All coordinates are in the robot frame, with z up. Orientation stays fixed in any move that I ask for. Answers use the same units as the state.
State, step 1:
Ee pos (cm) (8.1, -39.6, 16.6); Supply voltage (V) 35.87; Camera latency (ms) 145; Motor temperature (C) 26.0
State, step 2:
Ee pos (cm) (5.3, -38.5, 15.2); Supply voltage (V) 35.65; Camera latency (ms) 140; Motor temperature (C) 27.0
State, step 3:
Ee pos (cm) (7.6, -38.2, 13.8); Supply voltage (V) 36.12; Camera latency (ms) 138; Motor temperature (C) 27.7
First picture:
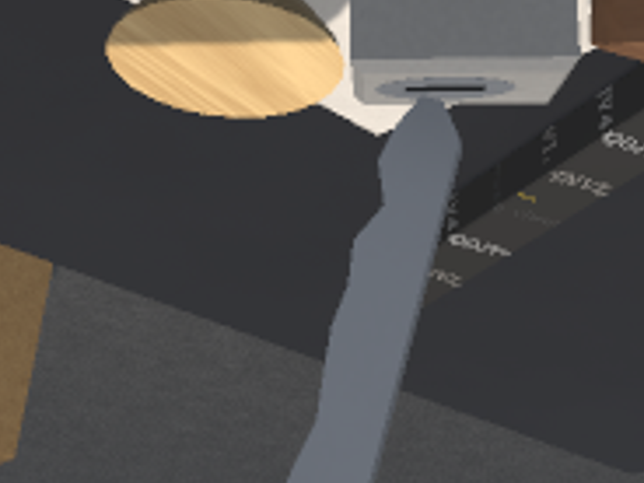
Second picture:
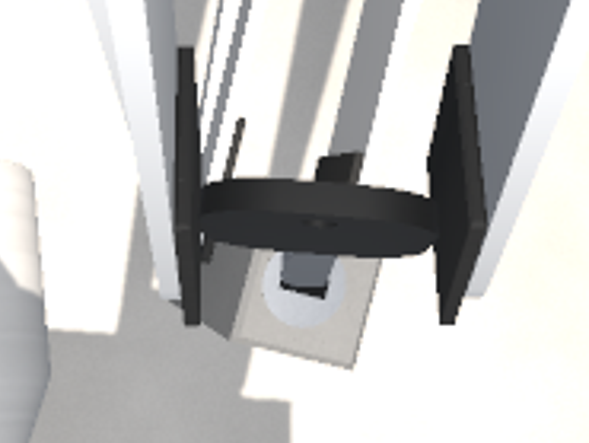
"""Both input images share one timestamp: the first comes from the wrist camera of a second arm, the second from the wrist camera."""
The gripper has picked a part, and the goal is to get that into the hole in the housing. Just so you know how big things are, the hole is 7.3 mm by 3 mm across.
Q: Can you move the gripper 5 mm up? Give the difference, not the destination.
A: (0.0, 0.0, 0.5)

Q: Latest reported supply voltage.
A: 36.12 V

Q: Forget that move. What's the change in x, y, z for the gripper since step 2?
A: (2.3, 0.3, -1.4)
